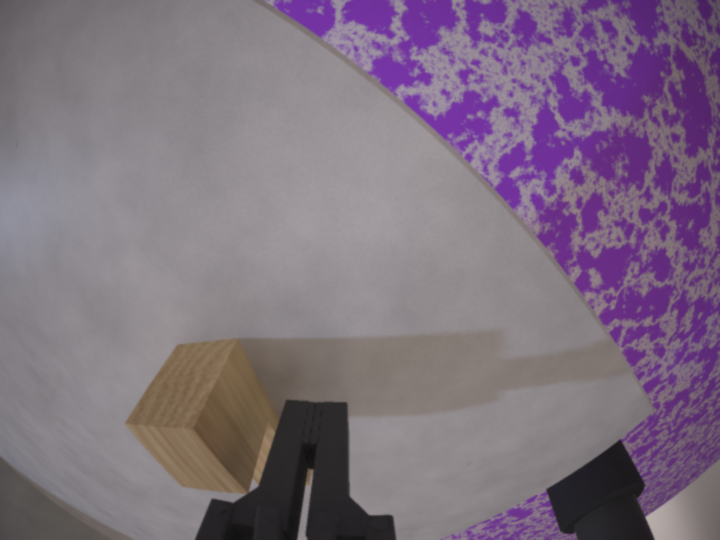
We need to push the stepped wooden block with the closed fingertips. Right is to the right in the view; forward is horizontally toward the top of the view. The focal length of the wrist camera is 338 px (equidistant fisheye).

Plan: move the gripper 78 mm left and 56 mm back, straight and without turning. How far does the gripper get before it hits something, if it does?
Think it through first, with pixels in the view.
Path of the gripper's tip: (318, 416) to (188, 463)
Height above the table: 18 mm to 18 mm
After 10 mm, a finger hits the stepped wooden block at (245, 492).
Answer: About 10 mm

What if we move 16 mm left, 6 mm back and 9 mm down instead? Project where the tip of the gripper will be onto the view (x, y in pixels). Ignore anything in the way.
(285, 407)

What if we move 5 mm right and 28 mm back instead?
(334, 456)
